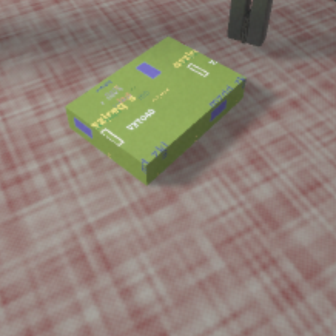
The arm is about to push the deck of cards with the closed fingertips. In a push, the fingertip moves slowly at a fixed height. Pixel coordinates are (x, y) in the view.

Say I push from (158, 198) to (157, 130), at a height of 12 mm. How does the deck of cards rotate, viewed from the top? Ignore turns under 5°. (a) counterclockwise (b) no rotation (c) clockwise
c
